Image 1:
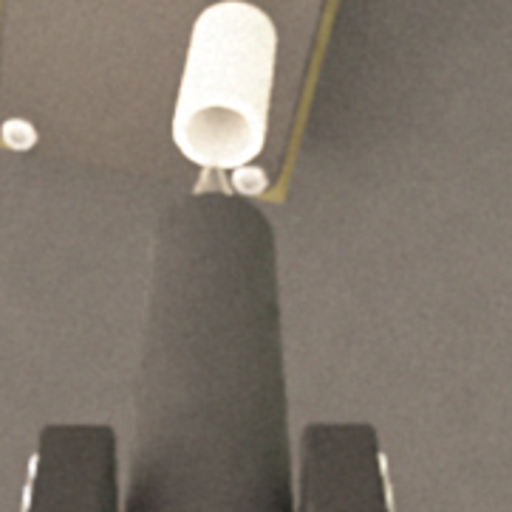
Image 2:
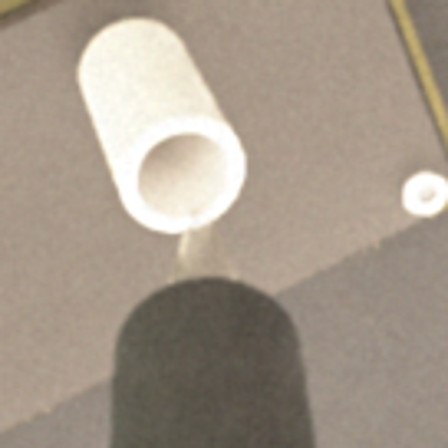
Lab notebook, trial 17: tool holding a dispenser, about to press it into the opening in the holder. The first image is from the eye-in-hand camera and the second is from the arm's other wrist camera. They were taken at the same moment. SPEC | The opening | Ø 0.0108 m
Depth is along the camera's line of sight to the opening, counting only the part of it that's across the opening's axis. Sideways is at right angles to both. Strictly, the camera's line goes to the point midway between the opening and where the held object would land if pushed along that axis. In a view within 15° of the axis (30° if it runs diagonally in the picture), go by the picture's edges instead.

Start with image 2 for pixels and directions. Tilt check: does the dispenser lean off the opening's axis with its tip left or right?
right
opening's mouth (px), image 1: [218, 133]
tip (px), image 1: [213, 166]
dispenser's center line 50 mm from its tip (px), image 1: [211, 363]
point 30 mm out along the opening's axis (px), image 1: [196, 262]
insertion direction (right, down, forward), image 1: [0.10, -0.65, 0.75]
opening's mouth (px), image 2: [183, 175]
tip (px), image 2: [200, 215]
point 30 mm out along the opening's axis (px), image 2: [258, 337]
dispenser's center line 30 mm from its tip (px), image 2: [210, 407]
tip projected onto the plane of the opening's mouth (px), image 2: [182, 175]
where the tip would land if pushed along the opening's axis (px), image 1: [218, 132]
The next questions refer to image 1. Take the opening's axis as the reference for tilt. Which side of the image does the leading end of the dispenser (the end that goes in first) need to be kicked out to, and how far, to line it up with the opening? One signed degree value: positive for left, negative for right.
-4°
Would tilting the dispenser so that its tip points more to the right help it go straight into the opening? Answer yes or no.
yes
